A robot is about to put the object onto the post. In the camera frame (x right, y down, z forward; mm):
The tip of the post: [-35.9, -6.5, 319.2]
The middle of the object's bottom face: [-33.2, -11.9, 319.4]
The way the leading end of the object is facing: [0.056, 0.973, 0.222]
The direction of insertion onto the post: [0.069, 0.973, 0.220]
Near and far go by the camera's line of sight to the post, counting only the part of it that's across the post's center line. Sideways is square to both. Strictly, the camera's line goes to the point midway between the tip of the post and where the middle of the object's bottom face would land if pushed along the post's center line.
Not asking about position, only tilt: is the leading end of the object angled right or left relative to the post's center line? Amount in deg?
left, 1°
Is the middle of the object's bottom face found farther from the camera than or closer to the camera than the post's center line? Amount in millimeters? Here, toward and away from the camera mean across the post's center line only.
farther, 1.0 mm
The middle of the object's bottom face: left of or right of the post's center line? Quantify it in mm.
right, 3.2 mm
